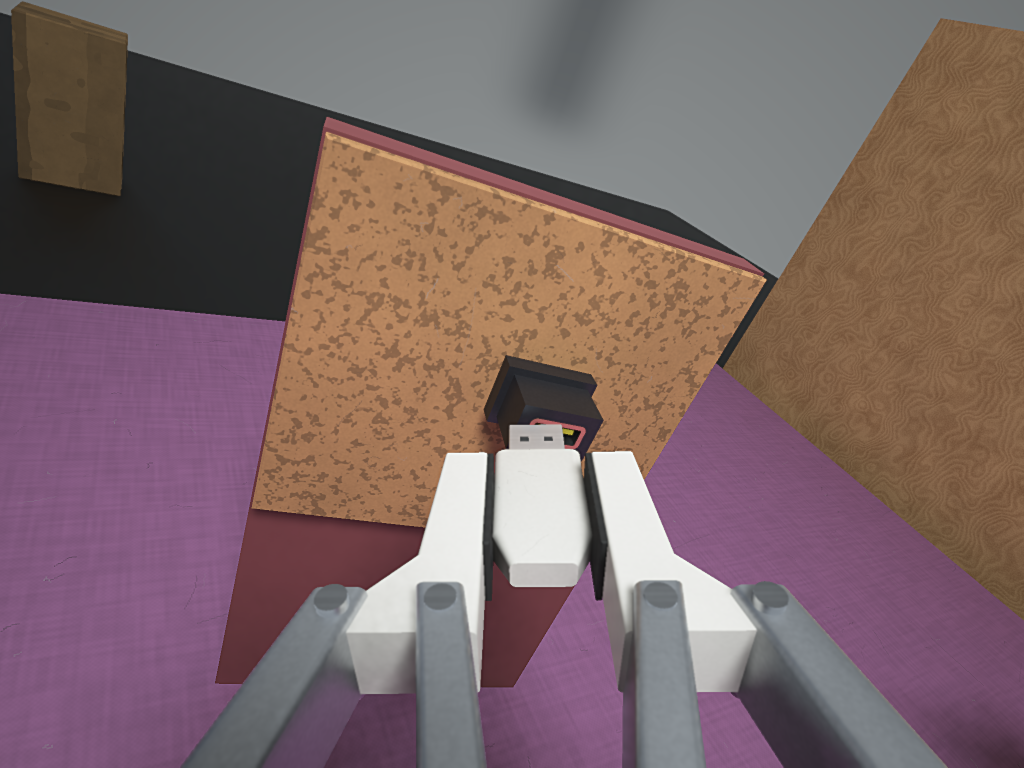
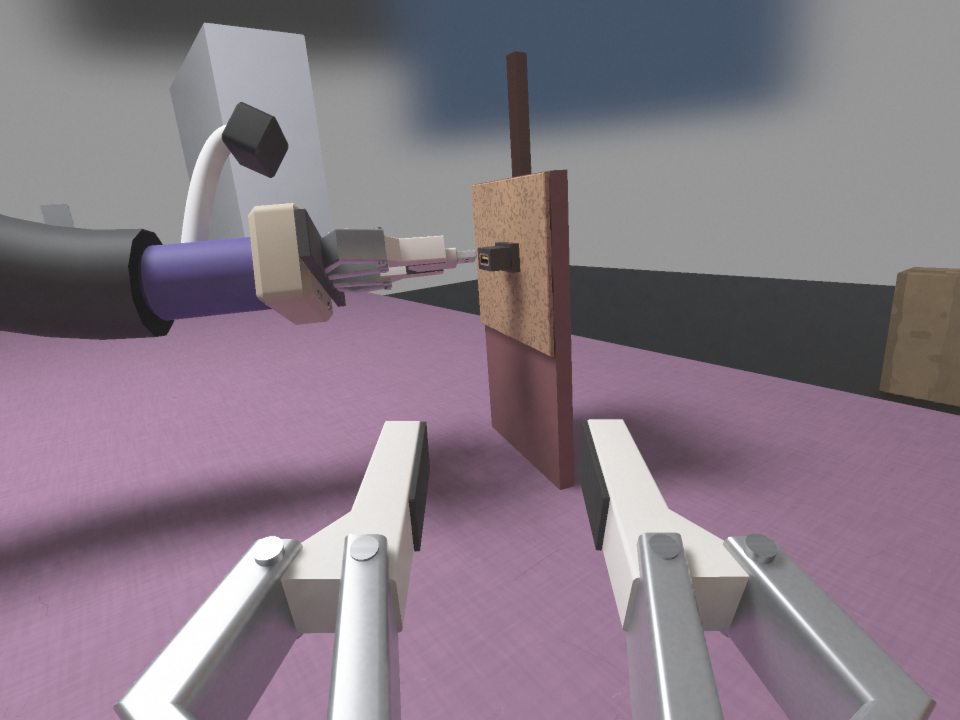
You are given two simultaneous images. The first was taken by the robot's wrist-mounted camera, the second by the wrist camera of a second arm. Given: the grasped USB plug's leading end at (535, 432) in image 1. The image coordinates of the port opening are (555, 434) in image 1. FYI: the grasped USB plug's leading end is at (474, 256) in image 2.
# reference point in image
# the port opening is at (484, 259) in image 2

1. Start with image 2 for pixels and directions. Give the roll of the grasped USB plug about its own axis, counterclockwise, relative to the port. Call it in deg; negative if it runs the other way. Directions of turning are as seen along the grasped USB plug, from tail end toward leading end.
21
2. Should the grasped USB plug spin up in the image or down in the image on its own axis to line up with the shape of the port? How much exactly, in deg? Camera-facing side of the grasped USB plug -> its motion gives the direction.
Down, 21°
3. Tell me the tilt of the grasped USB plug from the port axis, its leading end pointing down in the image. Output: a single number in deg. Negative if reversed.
0
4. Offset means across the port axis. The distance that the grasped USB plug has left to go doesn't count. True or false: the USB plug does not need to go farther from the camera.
True
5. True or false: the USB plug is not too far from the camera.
False
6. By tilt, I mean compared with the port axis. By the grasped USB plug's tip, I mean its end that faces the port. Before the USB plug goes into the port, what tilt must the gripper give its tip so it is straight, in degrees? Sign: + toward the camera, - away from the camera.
-12°
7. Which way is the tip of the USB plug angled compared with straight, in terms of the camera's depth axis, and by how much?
Toward the camera, 12°
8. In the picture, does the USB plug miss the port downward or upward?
It misses upward in the picture.
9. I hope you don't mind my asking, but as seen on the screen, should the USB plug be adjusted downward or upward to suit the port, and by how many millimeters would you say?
Downward, 2.6 mm
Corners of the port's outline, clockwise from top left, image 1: (535, 422), (581, 430), (573, 446), (527, 438)
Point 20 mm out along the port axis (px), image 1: (578, 492)
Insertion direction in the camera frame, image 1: [-0.19, -0.55, 0.81]
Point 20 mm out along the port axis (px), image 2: (453, 262)
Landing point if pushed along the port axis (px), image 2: (479, 255)
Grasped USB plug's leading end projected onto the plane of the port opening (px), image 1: (532, 423)
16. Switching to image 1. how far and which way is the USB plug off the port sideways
4.1 mm left
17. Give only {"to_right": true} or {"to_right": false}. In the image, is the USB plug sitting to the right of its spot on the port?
{"to_right": false}
